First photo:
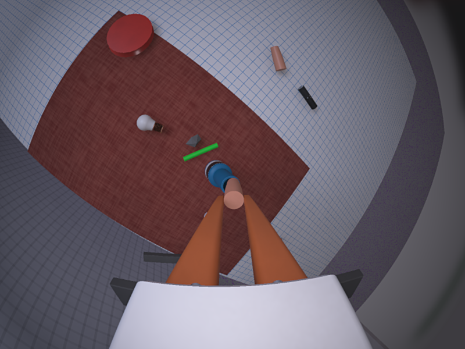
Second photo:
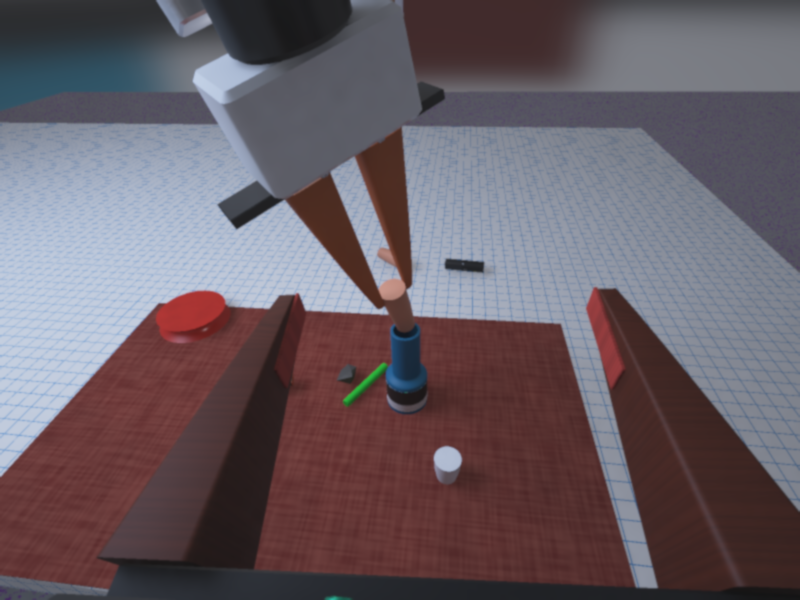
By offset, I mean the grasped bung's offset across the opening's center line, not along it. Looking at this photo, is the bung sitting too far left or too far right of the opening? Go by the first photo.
It's sitting too far right.

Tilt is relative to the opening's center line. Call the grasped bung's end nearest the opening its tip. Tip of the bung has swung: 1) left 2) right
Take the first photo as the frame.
2

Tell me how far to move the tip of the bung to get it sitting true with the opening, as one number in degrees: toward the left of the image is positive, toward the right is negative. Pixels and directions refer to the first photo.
17°

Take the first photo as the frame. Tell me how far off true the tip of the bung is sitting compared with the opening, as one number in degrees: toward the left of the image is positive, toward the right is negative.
-17°

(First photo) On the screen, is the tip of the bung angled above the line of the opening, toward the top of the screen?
Yes

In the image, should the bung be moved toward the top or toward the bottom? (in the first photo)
Bottom

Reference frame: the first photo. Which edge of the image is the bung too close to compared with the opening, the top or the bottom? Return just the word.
top
